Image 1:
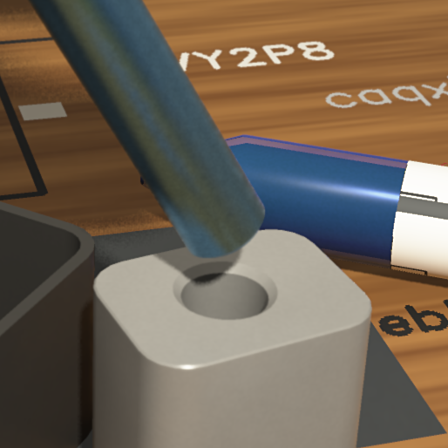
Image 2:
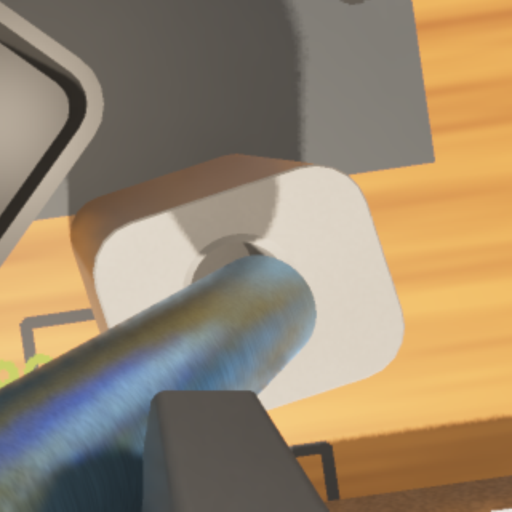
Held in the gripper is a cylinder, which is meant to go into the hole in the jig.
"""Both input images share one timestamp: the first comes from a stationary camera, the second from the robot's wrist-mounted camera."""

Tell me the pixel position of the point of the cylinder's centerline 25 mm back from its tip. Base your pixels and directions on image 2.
[207, 349]
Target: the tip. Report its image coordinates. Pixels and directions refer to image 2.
[263, 306]
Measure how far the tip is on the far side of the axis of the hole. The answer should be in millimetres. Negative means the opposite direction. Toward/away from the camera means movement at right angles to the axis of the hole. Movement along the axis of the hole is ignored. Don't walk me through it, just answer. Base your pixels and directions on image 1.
+0.2
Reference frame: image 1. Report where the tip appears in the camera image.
[228, 231]
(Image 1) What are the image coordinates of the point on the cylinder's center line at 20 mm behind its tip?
[173, 141]
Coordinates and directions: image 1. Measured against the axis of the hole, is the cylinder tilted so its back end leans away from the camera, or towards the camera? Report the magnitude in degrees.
8.1° towards
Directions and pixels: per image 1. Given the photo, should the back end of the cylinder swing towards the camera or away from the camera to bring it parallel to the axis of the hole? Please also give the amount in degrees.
8.1° away
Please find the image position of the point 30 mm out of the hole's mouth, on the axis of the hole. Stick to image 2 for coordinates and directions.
[307, 339]
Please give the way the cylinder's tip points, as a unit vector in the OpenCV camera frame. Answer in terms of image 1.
[0.44, 0.73, 0.52]
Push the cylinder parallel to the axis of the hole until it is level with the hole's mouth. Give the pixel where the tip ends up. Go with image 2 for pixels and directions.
[242, 292]
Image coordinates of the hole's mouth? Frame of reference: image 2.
[242, 293]
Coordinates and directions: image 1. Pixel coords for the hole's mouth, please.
[225, 289]
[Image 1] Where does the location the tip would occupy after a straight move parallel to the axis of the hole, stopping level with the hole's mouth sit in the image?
[225, 289]
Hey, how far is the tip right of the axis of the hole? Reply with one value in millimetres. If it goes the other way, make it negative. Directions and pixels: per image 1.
0.0
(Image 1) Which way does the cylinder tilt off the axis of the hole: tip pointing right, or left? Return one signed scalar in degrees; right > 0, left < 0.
+28.4
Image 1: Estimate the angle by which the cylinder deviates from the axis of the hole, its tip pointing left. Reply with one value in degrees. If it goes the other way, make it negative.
-28.4
